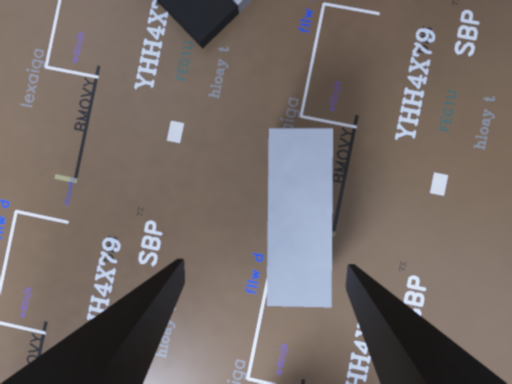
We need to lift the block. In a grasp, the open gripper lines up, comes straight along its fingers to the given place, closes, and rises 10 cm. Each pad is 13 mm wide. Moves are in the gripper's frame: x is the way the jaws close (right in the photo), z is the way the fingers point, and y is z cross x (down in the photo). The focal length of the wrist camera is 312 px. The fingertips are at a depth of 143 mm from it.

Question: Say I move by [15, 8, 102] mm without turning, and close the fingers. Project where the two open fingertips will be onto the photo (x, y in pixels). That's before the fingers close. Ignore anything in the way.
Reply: [237, 215] and [332, 218]

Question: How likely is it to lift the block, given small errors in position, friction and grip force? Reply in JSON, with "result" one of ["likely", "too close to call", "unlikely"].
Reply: {"result": "likely"}

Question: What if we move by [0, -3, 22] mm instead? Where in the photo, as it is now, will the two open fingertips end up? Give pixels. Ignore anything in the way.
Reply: [195, 244] and [336, 248]

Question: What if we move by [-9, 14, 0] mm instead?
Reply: [167, 297] and [324, 302]

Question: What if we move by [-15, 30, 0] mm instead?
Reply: [156, 325] and [309, 331]

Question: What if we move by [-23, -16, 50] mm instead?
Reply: [167, 204] and [289, 208]
